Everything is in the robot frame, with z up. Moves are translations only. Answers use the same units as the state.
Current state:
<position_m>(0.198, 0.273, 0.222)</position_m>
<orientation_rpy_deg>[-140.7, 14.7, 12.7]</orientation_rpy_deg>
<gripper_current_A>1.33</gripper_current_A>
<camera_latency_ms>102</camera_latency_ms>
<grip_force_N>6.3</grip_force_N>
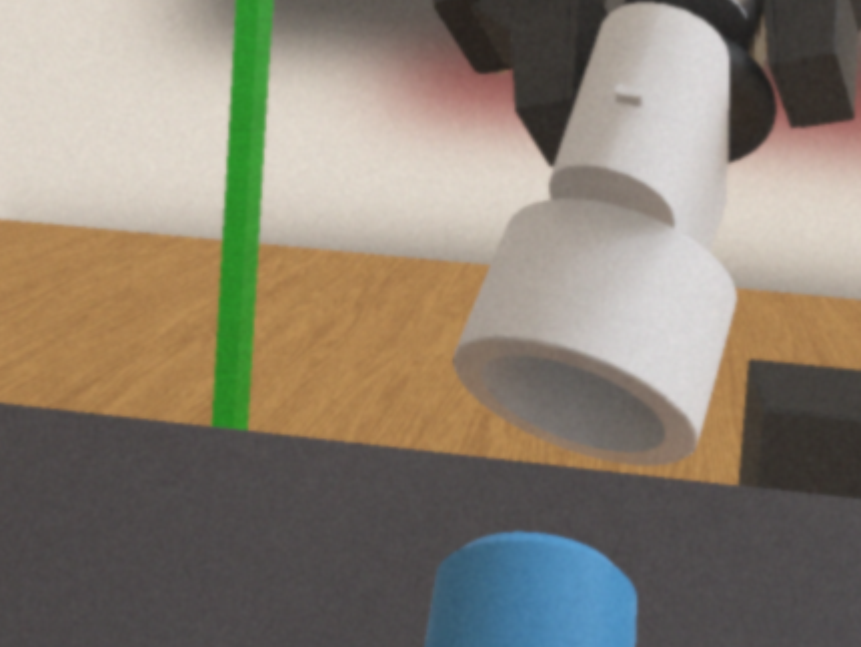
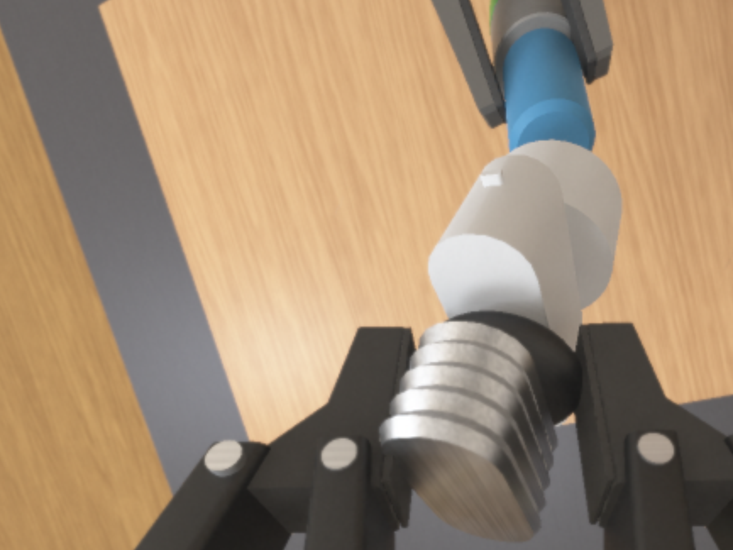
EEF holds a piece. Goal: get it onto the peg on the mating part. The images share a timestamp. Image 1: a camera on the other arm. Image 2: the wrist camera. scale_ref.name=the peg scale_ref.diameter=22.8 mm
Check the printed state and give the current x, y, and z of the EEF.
(0.198, 0.273, 0.222)
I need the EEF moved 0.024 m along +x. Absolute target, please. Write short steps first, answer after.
Now at (0.198, 0.273, 0.222)
Move by (0.024, 0.000, 0.000)
x: 0.198 + 0.024 = 0.222
y: 0.273 + 0.000 = 0.273
z: 0.222 + 0.000 = 0.222
Final answer: (0.222, 0.273, 0.222)
